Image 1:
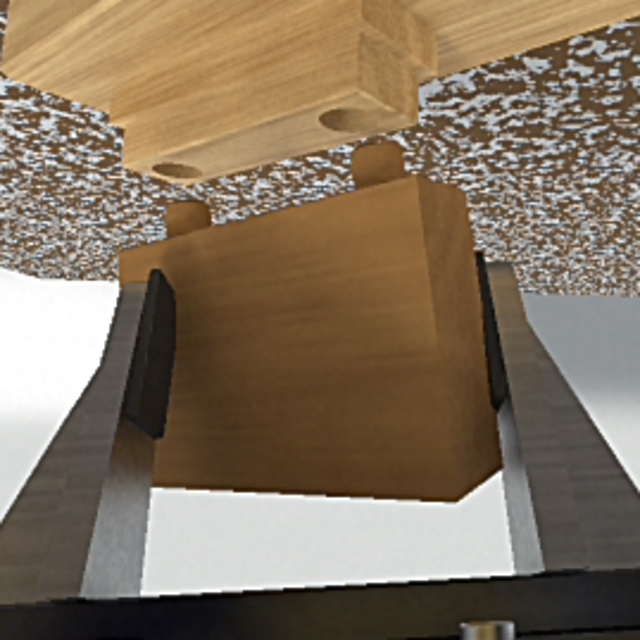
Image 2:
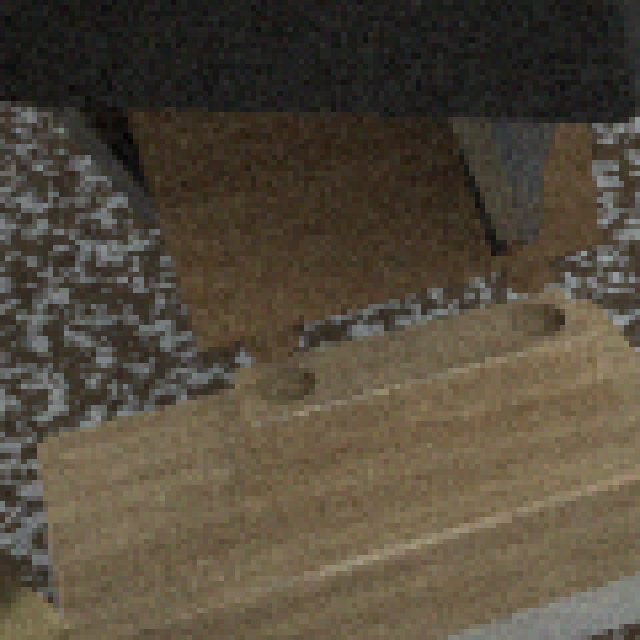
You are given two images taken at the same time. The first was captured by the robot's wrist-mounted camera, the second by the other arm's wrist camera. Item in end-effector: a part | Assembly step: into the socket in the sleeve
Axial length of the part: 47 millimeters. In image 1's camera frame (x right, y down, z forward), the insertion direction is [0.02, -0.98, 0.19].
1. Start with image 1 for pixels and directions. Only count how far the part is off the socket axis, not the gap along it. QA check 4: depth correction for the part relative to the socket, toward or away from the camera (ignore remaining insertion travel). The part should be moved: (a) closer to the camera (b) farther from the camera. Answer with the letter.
a
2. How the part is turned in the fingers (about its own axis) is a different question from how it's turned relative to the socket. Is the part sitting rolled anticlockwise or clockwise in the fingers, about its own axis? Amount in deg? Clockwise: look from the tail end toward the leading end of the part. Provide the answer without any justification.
anticlockwise, 31.6 deg
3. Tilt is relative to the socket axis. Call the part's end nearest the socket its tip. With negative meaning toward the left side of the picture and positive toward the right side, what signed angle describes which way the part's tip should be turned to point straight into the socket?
+8.4°
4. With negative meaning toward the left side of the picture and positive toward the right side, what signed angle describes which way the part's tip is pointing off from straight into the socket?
-8.4°
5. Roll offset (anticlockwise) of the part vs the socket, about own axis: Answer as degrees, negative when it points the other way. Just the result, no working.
-5.3
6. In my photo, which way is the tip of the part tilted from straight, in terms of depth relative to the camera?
Toward the camera
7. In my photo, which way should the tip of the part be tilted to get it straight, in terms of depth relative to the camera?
Away from the camera
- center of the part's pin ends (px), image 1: [272, 178]
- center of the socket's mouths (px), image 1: [253, 149]
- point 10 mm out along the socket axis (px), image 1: [249, 210]
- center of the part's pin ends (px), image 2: [403, 316]
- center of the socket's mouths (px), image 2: [415, 351]
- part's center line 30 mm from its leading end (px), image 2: [364, 130]
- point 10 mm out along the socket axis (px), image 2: [411, 296]
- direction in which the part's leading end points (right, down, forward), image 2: [0.15, 0.85, 0.51]
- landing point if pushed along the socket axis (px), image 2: [405, 337]
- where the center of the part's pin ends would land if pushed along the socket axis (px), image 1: [273, 155]
